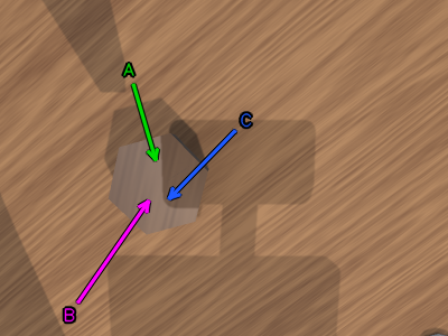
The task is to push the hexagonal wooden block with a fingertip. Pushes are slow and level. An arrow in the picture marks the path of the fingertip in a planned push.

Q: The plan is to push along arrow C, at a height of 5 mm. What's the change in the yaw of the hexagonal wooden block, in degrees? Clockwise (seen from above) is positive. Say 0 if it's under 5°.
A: 43
